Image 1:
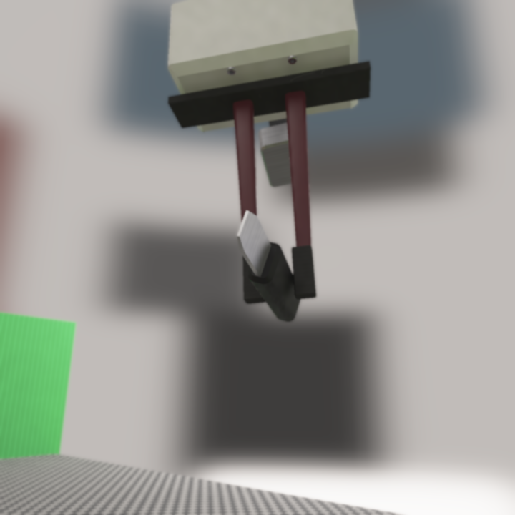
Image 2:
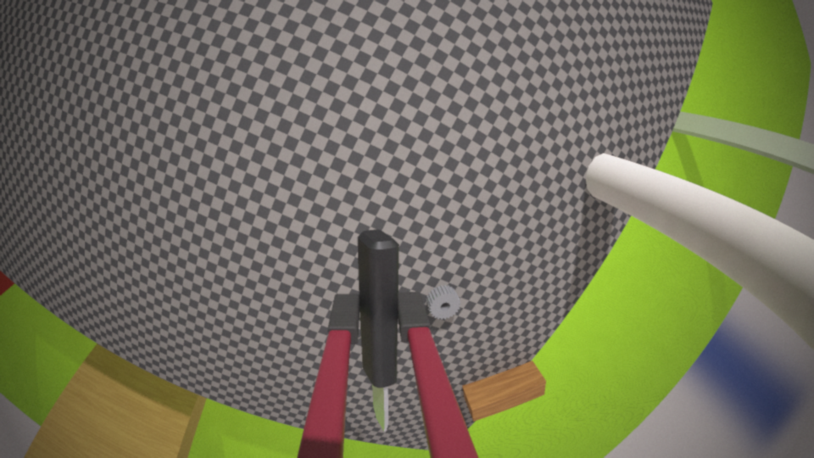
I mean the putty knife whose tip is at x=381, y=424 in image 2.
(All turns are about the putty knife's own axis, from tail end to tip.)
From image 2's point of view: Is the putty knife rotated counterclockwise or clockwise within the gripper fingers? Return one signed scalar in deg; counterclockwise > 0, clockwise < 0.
21
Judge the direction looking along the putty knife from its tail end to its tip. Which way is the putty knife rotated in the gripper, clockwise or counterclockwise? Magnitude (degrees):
counterclockwise, 21 deg
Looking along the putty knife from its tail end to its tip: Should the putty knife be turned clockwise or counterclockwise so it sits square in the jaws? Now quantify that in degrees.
clockwise, 21 deg
